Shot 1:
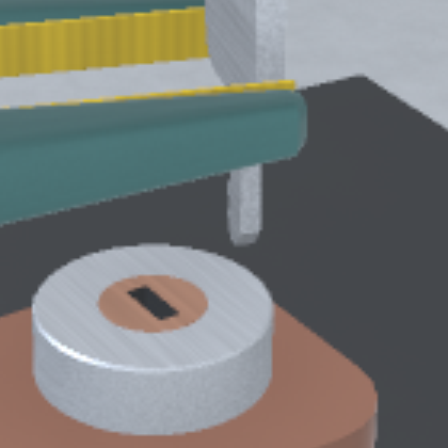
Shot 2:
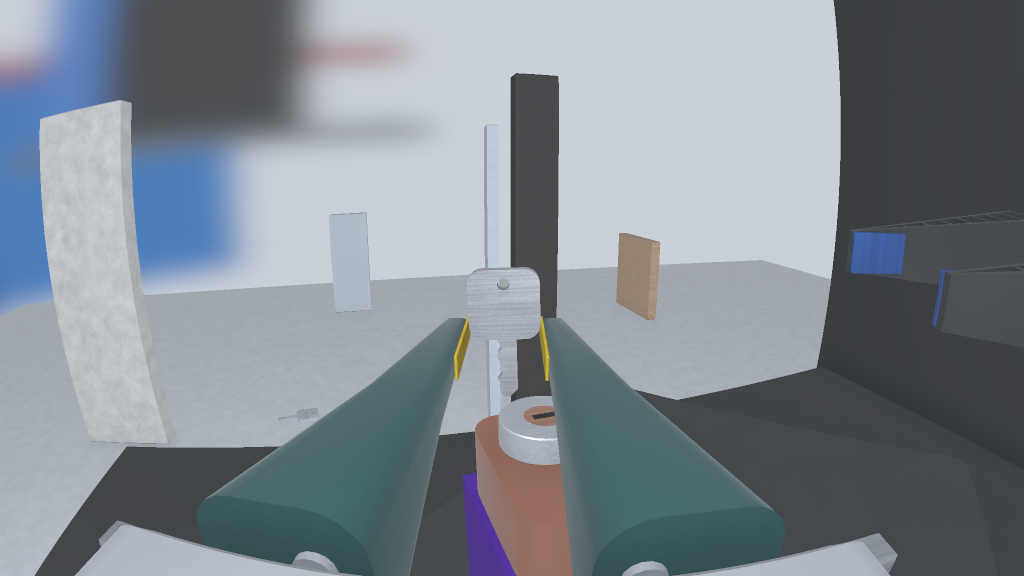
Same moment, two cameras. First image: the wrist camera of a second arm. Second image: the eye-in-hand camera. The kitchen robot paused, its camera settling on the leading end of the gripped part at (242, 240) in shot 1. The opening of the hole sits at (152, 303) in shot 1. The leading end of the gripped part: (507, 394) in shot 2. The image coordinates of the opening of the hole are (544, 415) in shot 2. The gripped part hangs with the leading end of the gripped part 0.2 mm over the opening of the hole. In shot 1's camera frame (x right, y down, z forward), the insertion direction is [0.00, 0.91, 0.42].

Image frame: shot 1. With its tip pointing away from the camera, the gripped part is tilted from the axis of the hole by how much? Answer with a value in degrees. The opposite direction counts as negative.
-1

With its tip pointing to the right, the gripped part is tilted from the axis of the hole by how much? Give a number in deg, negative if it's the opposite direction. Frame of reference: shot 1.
1

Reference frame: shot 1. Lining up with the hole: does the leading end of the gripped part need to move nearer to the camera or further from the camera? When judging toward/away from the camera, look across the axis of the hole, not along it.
nearer

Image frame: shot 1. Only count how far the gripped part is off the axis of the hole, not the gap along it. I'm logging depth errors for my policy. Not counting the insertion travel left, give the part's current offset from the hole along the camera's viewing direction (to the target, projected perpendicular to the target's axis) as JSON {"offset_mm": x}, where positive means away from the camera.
{"offset_mm": 15.7}

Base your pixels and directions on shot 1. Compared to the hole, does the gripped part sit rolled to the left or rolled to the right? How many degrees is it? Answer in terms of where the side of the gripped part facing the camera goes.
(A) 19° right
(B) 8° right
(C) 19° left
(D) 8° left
C

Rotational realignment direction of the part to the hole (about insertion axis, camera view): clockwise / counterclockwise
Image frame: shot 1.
counterclockwise

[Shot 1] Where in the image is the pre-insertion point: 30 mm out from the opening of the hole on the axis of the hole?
(153, 82)

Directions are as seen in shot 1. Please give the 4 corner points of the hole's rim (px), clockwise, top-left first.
(125, 292), (146, 285), (180, 314), (159, 321)

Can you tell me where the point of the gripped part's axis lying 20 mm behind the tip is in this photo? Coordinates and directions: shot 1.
(243, 100)

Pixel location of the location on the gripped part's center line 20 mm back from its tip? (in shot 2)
(505, 341)

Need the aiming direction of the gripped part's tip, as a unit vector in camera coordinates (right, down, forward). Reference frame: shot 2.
[0.03, 0.97, 0.24]

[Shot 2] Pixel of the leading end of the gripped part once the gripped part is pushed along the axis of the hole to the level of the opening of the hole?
(507, 395)

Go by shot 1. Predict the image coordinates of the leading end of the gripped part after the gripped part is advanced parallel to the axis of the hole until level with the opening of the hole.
(242, 241)
